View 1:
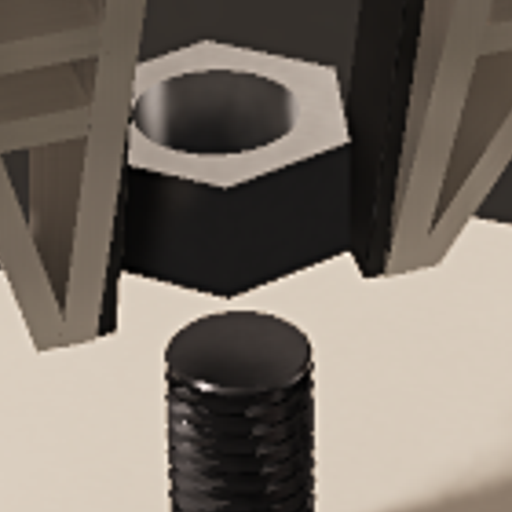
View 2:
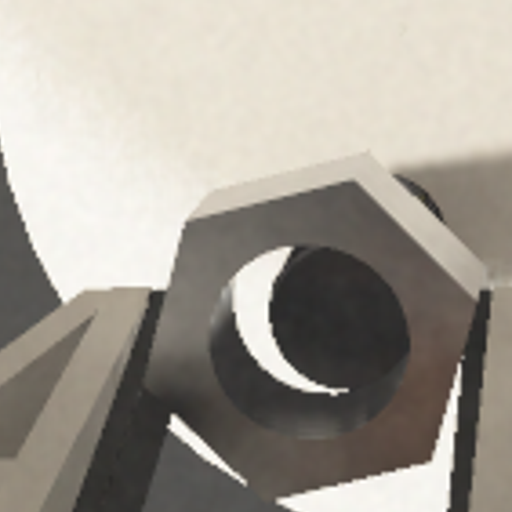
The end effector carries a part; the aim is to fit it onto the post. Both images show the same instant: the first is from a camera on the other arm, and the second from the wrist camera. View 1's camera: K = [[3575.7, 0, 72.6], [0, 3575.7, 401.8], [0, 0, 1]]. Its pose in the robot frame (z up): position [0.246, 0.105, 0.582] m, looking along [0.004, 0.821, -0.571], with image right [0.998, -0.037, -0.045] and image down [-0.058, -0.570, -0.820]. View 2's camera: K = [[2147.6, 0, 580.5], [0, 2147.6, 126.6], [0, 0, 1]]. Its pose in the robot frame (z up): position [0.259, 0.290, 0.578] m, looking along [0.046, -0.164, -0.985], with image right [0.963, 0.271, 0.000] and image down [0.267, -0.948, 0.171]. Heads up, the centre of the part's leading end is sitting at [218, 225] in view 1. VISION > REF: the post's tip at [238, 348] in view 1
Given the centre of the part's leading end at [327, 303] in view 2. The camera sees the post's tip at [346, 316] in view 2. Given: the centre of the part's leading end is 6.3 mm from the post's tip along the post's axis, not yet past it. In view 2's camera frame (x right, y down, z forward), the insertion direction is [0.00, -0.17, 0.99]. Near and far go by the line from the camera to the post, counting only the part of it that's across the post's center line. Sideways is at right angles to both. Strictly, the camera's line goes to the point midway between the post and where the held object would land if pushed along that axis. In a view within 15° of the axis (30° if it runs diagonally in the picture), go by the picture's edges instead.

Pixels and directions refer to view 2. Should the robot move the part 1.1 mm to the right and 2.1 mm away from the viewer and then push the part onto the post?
Yes. It's already straight, so go ahead.
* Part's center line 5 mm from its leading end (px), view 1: [216, 142]
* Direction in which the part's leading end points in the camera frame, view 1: [0.05, 0.82, 0.57]
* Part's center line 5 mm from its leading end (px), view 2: [314, 331]
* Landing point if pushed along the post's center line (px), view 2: [342, 270]
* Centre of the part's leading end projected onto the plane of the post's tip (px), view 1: [221, 326]

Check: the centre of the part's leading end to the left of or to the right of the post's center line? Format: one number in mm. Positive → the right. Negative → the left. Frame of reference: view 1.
-0.9

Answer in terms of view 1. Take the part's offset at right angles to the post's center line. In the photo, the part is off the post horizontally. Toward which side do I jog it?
The right side
